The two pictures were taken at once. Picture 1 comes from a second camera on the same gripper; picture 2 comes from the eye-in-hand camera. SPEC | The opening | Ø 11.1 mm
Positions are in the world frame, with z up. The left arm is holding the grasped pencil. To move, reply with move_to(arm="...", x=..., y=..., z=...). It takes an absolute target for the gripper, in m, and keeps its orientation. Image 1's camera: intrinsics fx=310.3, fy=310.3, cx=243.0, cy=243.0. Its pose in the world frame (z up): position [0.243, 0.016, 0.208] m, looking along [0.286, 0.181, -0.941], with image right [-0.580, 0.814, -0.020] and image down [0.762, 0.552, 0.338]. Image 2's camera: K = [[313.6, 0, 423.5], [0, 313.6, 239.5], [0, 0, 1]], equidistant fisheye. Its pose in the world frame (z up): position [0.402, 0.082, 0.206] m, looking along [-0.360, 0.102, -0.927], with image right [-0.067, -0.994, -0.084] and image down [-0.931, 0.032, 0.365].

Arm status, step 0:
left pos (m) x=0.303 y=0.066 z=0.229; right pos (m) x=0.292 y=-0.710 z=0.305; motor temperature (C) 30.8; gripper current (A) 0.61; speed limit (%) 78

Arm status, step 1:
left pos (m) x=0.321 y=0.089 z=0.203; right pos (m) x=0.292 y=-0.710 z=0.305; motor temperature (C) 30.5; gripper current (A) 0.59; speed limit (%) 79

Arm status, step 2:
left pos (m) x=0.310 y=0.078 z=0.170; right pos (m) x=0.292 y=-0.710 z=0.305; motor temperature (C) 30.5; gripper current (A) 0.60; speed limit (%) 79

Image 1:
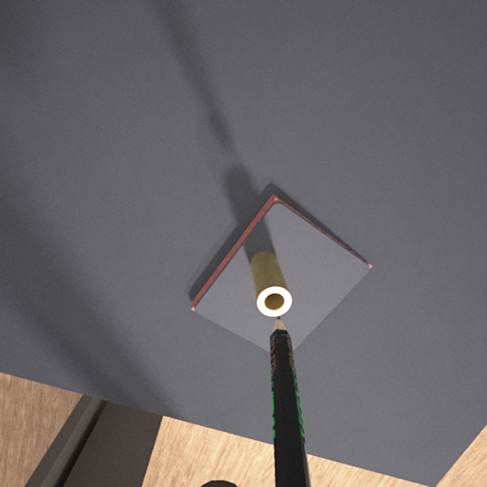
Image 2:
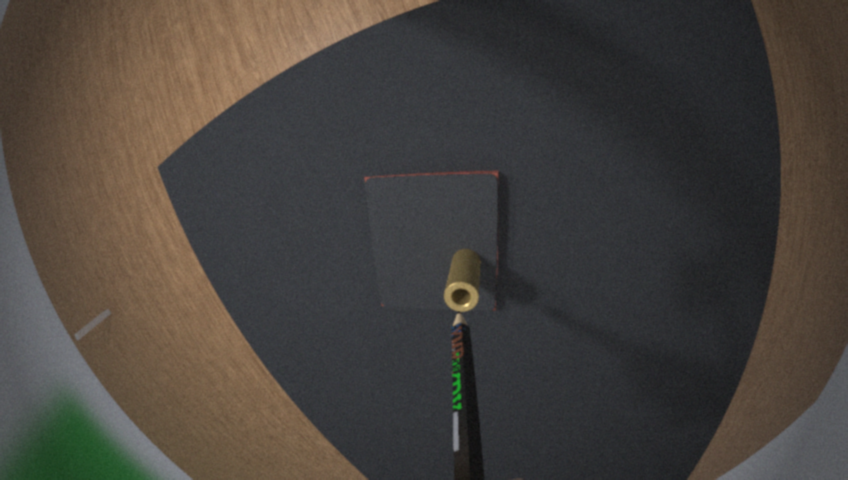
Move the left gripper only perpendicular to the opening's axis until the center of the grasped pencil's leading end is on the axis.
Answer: move_to(arm="left", x=0.310, y=0.078, z=0.170)
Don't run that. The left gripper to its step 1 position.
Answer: move_to(arm="left", x=0.321, y=0.089, z=0.203)
